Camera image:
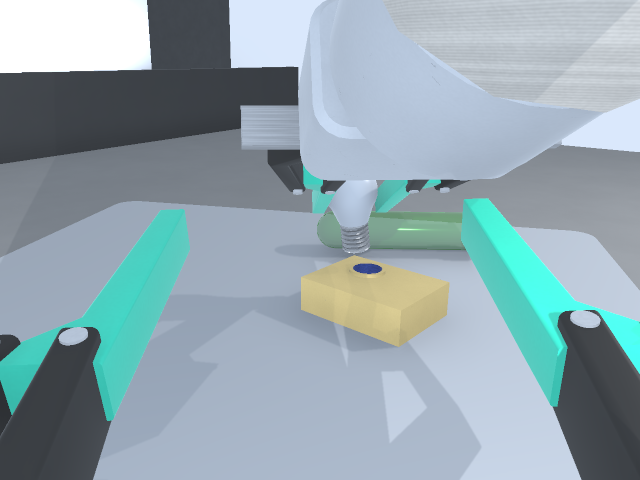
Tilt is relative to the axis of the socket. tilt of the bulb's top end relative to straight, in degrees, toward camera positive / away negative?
+6°
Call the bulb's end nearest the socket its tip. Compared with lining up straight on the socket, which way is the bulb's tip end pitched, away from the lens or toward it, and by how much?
Away from the lens, 6°
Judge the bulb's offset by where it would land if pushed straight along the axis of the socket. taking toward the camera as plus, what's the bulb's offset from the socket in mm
-4 mm
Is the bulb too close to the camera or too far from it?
Too far
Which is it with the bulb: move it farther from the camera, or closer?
Move it closer to the camera, 4 mm.
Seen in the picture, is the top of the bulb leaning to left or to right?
left
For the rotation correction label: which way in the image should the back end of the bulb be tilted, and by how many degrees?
Right, 7°
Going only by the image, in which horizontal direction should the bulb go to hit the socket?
Rightward
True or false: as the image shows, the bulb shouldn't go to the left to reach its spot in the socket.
True
